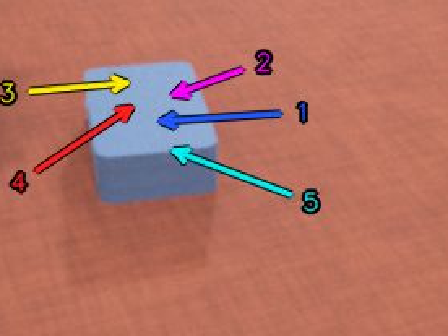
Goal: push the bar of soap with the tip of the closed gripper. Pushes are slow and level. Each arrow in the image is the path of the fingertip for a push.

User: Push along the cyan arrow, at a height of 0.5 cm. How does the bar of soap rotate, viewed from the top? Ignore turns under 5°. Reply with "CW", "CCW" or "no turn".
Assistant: CW
